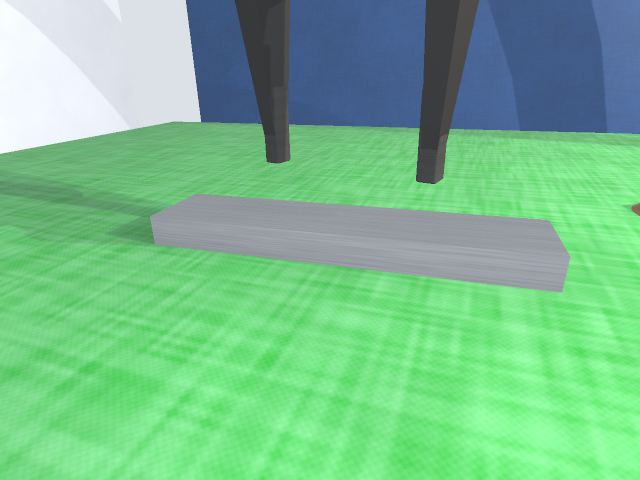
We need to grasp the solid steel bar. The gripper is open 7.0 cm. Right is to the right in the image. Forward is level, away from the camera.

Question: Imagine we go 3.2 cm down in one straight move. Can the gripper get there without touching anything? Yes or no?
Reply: No
